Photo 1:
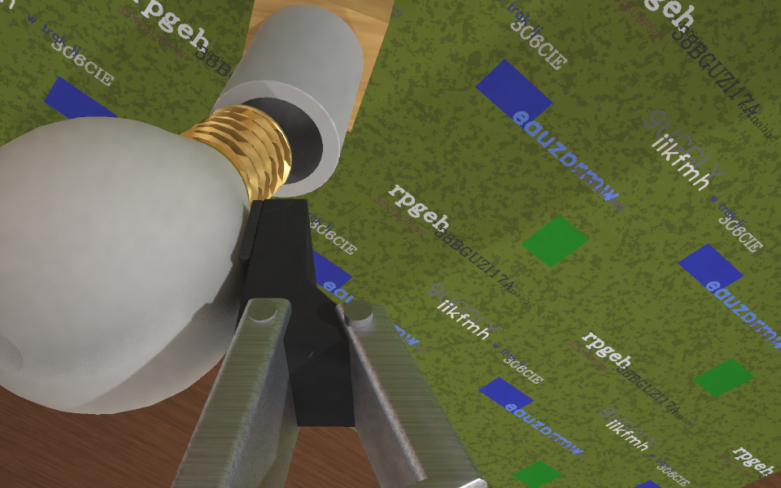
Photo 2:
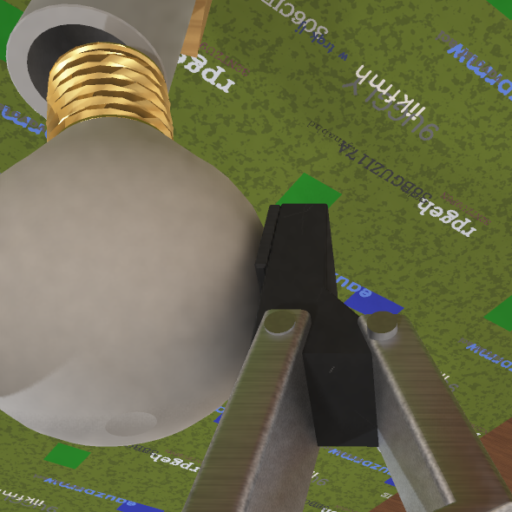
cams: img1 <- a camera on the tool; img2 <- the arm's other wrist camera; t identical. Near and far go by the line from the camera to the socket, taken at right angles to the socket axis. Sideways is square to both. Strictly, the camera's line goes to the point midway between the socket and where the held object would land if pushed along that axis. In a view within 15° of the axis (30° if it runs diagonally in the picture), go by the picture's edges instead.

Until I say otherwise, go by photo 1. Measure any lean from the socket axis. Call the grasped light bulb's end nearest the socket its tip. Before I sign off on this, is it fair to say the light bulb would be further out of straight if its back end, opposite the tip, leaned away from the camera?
No

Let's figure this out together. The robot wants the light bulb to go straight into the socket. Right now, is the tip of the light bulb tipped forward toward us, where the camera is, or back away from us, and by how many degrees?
Back away from us, 2 degrees.

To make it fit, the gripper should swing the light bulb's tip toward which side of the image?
Left

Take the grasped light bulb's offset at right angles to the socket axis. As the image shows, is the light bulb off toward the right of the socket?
No

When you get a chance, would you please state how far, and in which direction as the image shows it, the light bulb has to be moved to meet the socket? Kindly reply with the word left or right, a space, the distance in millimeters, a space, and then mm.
right 5.0 mm

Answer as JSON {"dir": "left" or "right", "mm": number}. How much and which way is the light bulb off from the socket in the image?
{"dir": "left", "mm": 5.0}
